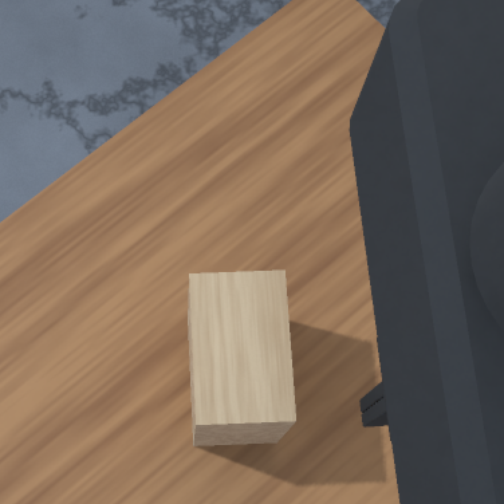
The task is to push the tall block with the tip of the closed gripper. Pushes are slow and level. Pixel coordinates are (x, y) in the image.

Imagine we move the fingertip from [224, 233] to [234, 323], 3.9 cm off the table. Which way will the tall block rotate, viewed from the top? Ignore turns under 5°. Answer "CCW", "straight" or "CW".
straight
